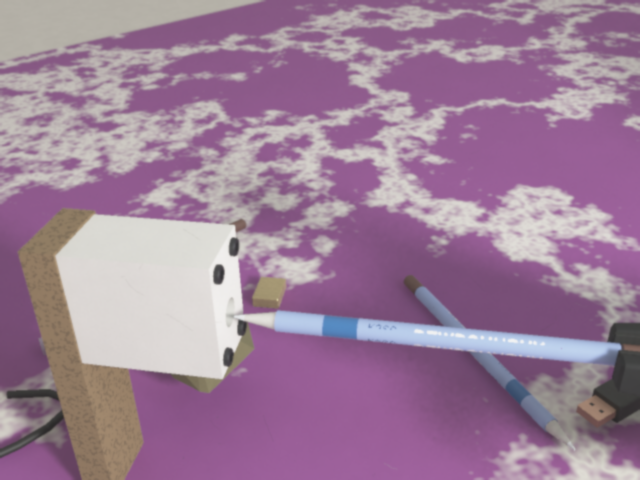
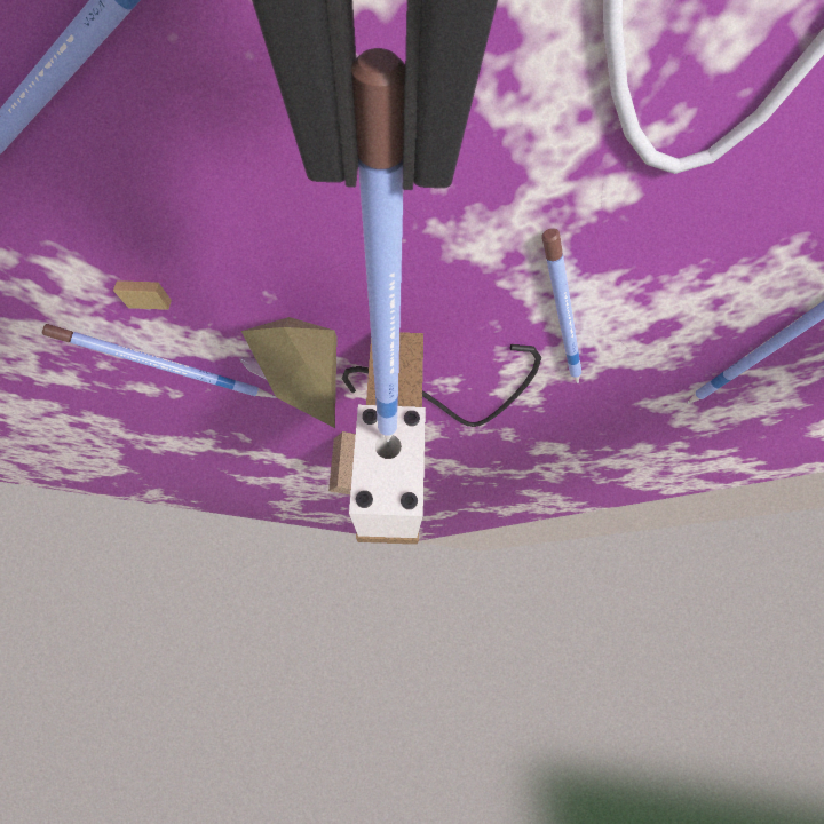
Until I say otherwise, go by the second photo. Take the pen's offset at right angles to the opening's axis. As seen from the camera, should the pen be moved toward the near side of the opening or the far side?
near
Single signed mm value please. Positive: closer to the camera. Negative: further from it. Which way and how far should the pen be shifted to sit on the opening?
2.0
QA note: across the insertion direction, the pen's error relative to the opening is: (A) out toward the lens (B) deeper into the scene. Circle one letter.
B
